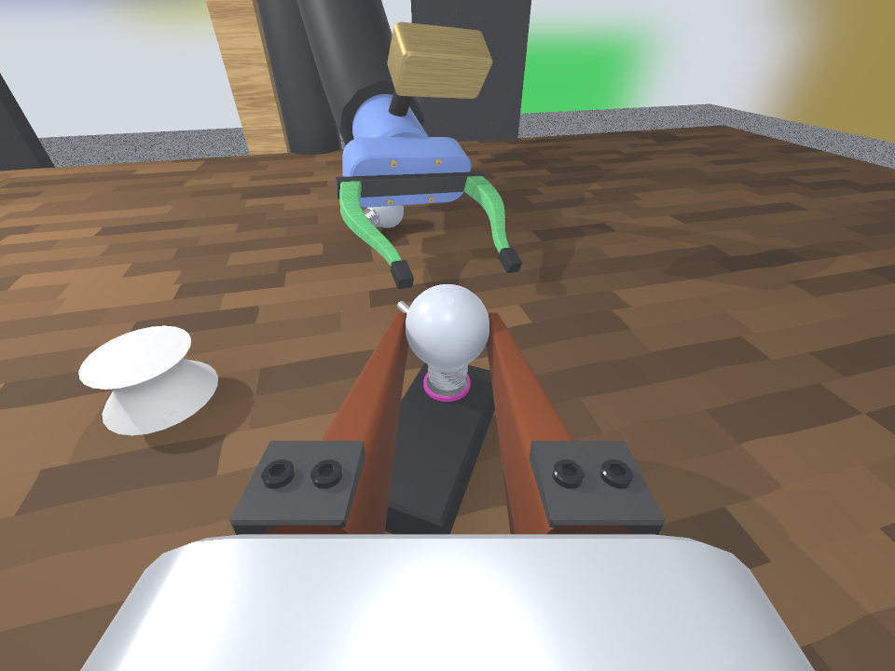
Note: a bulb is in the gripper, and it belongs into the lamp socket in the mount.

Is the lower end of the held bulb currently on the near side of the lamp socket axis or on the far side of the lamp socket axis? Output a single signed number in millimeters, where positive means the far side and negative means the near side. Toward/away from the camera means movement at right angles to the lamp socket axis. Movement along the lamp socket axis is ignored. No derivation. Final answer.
0
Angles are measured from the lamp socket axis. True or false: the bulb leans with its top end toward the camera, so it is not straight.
True
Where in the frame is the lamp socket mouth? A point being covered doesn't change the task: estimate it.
[446, 381]
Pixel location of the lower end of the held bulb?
[447, 374]
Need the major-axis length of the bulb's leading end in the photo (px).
35 px
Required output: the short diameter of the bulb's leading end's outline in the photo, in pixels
31 px
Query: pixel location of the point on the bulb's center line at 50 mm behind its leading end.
[447, 302]
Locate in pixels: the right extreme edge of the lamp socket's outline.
[467, 381]
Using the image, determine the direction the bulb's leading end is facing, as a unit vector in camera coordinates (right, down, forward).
[0.00, 0.56, 0.83]
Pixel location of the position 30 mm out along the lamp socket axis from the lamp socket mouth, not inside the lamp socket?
[446, 326]
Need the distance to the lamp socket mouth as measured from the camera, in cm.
17.7 cm
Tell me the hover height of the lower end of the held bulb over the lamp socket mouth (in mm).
4 mm
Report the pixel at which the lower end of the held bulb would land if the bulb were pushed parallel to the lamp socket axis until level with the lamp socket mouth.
[447, 381]
